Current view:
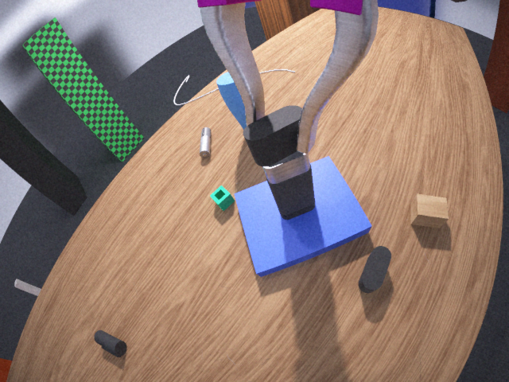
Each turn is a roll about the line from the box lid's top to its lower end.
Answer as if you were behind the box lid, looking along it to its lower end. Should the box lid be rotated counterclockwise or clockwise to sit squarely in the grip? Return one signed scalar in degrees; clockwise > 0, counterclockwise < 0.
-30.2

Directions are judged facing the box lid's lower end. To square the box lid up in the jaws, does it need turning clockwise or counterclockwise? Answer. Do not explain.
clockwise
